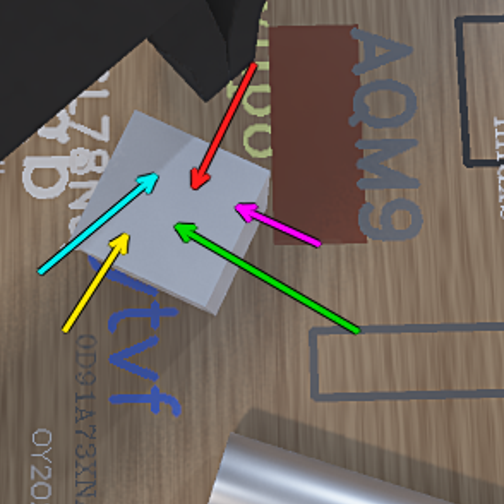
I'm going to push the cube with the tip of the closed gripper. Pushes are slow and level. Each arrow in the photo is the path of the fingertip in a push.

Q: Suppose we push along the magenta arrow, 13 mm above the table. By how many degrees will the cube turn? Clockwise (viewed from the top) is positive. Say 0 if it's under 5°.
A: -17
